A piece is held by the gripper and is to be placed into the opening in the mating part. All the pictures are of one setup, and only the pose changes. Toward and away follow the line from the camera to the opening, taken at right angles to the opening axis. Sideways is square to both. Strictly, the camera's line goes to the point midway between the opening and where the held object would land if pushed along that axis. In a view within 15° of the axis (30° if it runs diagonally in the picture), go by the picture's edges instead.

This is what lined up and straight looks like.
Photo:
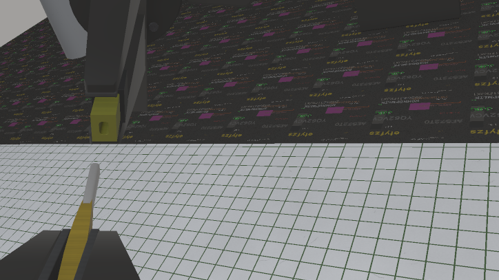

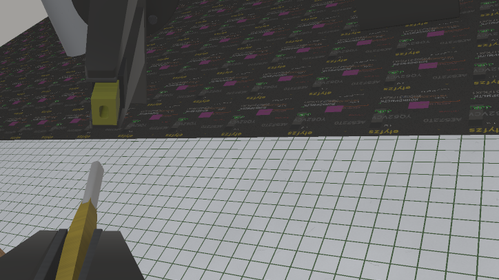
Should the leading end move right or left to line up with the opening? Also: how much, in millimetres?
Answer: 1.5 mm left
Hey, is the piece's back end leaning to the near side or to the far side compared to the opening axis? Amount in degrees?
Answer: 2 deg to the far side
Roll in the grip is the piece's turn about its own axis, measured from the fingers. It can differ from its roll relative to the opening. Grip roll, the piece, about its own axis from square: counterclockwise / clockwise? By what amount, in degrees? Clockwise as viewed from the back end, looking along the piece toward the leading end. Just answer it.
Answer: 23 deg counterclockwise
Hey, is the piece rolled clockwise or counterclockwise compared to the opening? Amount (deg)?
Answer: 23 deg counterclockwise
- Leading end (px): [97, 166]
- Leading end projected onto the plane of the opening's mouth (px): [108, 116]

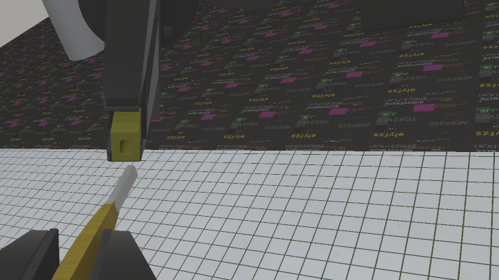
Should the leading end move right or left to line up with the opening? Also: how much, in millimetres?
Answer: 2.5 mm left
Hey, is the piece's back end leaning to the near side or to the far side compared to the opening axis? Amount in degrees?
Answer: 2 deg to the far side
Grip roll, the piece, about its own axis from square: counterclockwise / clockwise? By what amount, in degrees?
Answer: 17 deg counterclockwise
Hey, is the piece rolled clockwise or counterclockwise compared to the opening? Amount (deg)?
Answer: 17 deg counterclockwise
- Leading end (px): [132, 170]
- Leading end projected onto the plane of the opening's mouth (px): [133, 154]

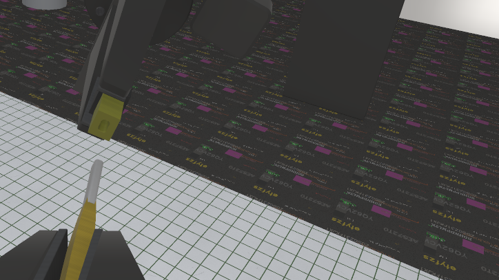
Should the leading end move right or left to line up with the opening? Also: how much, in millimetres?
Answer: 0.9 mm left
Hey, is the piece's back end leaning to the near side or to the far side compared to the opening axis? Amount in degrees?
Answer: 2 deg to the far side
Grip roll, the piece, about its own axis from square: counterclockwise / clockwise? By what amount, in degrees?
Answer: 26 deg clockwise
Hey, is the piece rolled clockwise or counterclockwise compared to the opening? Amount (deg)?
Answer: 0 deg
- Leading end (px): [97, 165]
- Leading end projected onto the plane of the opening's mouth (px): [110, 111]

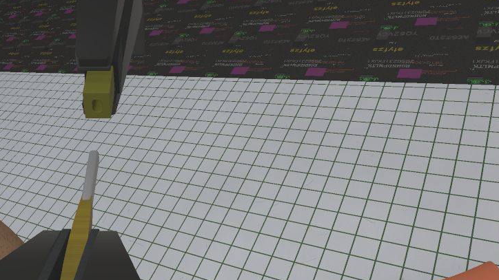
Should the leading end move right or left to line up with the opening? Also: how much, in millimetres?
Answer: 1.4 mm left
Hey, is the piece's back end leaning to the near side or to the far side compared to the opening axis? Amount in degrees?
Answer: 0 deg
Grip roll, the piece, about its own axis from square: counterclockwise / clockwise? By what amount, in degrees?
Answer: 0 deg
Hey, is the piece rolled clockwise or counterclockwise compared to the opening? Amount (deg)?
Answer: 0 deg
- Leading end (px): [94, 155]
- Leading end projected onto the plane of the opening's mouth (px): [102, 105]

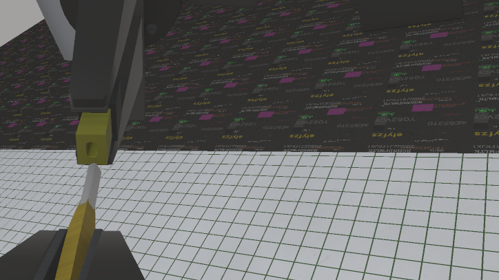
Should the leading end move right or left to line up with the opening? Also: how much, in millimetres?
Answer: 1.9 mm left
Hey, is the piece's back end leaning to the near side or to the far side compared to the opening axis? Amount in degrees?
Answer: 0 deg
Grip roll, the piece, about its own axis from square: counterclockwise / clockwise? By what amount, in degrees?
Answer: 26 deg counterclockwise
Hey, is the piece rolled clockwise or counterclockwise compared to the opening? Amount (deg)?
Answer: 26 deg counterclockwise
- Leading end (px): [95, 169]
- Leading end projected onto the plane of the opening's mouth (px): [95, 167]

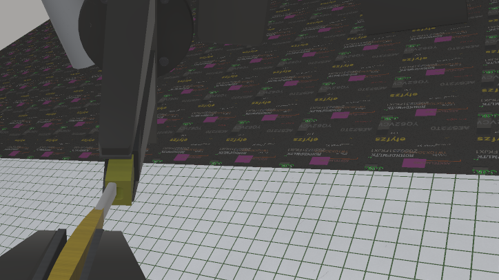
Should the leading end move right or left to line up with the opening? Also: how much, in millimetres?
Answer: 1.8 mm right
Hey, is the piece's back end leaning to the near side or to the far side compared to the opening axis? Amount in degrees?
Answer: 12 deg to the near side
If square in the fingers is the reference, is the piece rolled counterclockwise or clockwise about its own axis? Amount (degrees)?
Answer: 1 deg clockwise
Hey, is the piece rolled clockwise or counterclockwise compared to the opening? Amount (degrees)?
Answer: 0 deg
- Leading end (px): [112, 188]
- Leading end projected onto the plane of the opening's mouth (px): [116, 165]

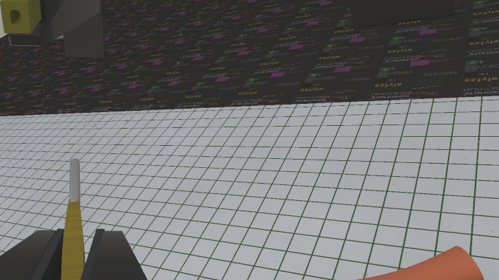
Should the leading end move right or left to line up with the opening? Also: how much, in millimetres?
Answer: 30.4 mm left
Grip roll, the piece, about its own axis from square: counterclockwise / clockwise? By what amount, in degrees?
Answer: 0 deg
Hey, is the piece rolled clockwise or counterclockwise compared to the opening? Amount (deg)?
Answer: 1 deg counterclockwise
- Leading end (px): [75, 164]
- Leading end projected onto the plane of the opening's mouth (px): [89, 112]
